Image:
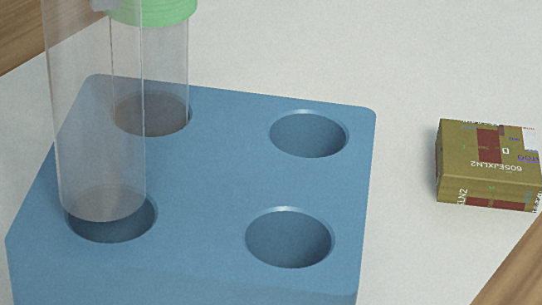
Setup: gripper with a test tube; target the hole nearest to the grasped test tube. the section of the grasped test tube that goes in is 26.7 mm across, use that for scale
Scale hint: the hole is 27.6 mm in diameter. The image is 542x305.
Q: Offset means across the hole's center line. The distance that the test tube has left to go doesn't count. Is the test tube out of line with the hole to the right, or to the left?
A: left

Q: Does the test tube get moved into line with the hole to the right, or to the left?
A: right
